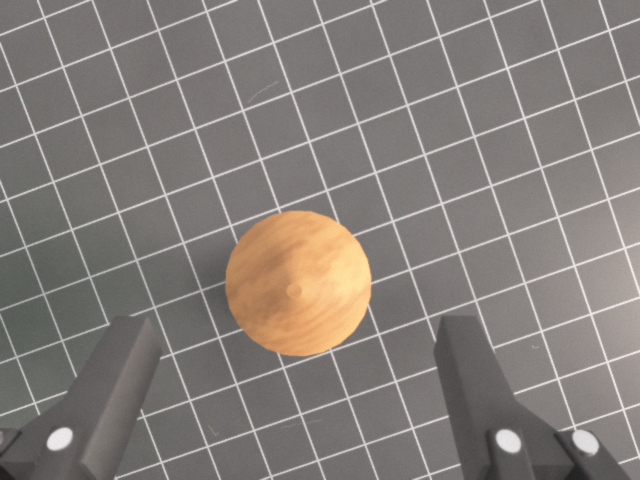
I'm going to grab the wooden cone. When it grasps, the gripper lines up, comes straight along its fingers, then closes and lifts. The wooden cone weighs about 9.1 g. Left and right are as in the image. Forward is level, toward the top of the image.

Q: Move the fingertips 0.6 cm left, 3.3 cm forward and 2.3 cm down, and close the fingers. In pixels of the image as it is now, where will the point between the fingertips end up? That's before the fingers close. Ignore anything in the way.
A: [283, 218]

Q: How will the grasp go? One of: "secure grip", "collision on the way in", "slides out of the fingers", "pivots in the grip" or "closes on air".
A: closes on air
